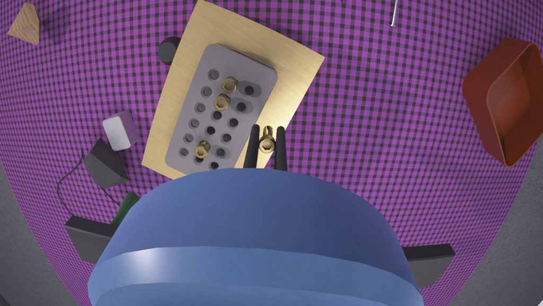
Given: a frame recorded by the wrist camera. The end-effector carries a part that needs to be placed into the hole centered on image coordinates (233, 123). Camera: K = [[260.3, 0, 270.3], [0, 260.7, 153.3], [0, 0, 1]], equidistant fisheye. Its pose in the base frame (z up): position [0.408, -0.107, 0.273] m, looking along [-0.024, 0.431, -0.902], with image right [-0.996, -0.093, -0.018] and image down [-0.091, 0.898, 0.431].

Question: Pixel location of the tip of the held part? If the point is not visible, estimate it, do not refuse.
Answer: (268, 129)
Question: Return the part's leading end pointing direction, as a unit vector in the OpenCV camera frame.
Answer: [0.02, -0.44, 0.90]
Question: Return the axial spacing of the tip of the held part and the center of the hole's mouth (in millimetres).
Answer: 10.5
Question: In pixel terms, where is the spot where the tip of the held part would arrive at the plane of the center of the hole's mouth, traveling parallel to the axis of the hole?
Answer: (268, 124)
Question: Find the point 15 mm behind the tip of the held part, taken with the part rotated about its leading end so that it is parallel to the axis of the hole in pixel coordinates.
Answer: (267, 138)
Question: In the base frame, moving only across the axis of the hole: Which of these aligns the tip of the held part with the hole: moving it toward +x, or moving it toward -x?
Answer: +x
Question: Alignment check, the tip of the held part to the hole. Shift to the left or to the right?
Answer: left
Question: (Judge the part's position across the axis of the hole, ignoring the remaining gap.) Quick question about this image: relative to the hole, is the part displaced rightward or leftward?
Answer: It's displaced rightward.
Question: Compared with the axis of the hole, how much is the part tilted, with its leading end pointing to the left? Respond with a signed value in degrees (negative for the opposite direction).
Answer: 0
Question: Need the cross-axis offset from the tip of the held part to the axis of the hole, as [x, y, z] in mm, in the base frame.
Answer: [23.6, 1.7, 0.0]
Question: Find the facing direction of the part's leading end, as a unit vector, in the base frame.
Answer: [0.00, -0.01, -1.00]
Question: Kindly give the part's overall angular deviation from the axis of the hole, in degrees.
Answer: 1
